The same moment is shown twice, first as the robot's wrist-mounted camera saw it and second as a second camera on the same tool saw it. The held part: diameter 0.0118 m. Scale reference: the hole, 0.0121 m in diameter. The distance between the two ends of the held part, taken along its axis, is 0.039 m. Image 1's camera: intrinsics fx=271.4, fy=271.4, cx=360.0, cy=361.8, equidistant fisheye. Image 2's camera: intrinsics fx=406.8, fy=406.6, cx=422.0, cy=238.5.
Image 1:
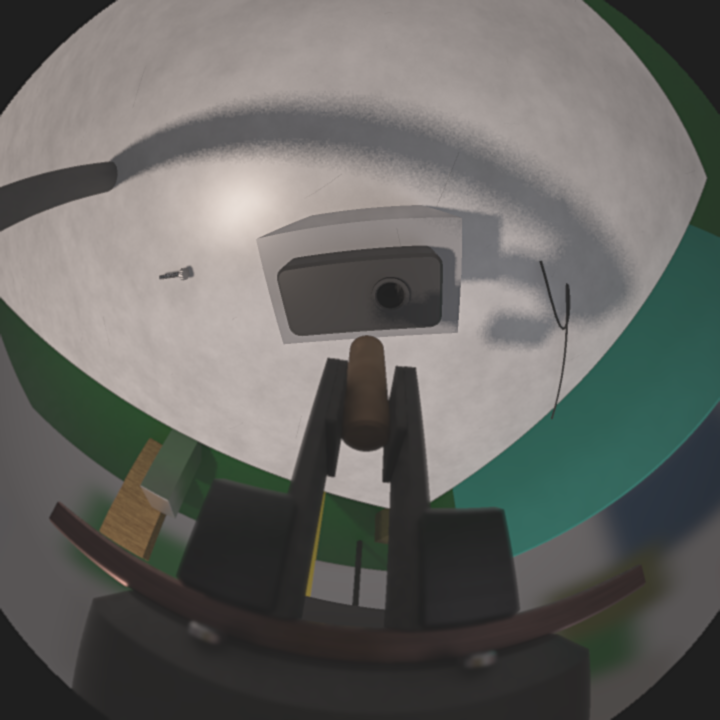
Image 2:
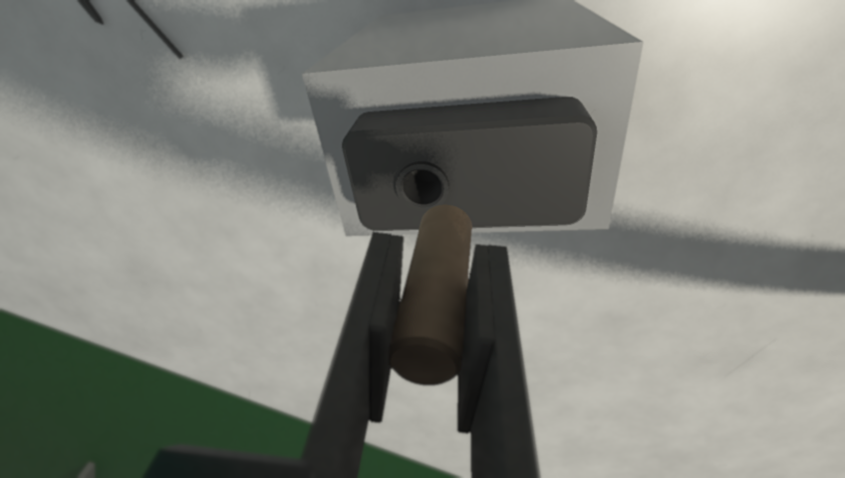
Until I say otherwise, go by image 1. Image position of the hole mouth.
(390, 296)
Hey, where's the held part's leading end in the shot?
(366, 348)
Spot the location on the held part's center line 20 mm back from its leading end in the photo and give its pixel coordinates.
(366, 386)
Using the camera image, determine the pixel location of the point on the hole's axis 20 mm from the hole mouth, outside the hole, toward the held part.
(392, 316)
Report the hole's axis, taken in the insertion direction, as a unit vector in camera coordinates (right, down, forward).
[0.06, -0.58, 0.81]
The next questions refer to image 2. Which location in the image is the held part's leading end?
(446, 224)
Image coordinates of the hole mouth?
(422, 188)
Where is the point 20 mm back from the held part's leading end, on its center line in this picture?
(436, 283)
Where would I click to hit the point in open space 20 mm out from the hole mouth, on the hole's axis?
(413, 225)
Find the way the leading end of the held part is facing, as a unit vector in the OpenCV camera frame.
[0.14, -0.59, 0.80]
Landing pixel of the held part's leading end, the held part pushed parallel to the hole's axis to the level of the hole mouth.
(452, 166)
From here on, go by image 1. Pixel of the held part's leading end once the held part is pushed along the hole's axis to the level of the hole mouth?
(369, 311)
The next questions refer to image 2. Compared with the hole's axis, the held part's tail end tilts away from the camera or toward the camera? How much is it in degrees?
1 deg away
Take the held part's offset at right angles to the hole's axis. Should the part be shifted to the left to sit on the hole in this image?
Yes
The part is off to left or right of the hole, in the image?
Right
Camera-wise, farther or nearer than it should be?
Nearer
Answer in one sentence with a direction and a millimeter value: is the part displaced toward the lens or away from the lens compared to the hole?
It is displaced 8.8 mm toward the lens.
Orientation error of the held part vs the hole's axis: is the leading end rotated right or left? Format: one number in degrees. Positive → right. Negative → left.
2
